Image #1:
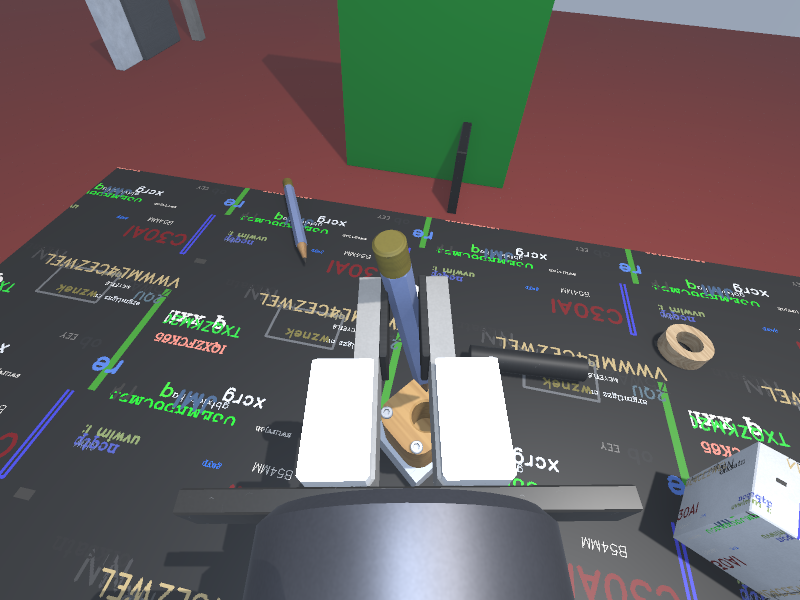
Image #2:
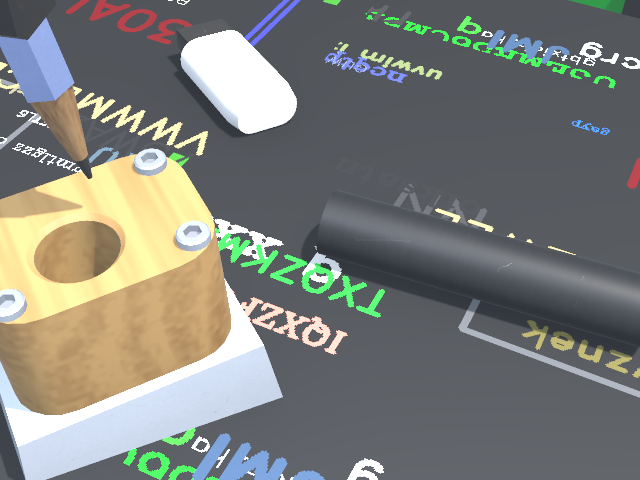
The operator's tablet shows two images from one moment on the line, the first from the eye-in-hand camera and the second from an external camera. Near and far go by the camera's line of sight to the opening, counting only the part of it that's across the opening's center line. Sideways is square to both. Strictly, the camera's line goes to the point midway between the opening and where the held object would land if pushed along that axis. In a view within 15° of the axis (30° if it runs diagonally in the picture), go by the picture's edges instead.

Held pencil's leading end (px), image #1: (426, 391)
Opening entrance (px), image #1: (426, 415)
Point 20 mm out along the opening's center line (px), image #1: (426, 401)
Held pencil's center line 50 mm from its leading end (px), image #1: (417, 353)
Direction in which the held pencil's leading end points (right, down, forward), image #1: [0.14, 0.53, 0.84]
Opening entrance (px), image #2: (76, 246)
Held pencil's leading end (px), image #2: (89, 177)
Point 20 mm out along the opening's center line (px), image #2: (50, 168)
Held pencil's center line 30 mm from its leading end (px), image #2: (32, 53)
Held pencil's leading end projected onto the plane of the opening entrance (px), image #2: (99, 209)
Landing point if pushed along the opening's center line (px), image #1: (426, 397)
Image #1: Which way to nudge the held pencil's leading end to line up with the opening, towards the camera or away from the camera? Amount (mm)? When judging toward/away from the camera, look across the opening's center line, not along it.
Towards, 10.6 mm
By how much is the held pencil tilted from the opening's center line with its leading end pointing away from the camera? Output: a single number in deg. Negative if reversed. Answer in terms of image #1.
4
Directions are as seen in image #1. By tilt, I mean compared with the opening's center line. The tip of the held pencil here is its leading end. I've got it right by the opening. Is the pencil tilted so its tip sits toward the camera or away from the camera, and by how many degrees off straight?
Tip away from the camera, 4°
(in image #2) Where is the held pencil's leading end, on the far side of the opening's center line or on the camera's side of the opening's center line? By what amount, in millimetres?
Far side, 8.5 mm
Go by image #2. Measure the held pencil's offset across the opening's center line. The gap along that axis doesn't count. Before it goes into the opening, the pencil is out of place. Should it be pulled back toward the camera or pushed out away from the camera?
Pulled back
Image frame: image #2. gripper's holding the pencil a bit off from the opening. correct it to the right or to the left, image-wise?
to the left
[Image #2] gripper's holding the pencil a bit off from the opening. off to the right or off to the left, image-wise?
to the right
